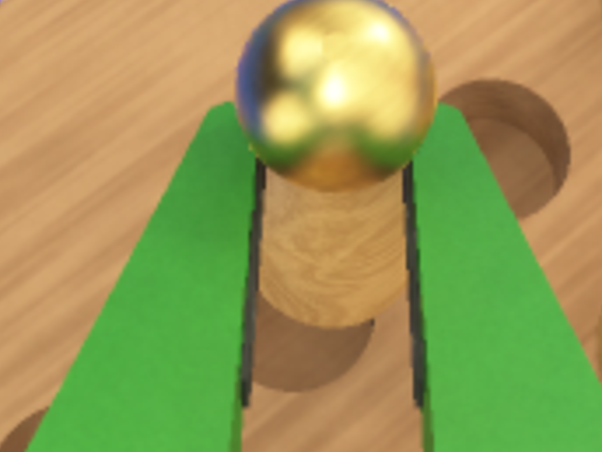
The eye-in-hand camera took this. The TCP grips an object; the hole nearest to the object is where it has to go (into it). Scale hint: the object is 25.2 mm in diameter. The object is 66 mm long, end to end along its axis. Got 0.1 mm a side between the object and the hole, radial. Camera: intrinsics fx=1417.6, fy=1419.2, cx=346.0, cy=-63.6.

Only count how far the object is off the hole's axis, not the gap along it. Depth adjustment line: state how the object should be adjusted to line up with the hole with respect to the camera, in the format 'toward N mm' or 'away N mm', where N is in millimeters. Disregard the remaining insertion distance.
toward 3 mm

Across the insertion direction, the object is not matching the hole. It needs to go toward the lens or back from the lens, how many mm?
Toward the lens, 3 mm.

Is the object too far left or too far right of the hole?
right

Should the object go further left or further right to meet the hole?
left

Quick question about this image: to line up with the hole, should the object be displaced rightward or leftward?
It should be displaced leftward.
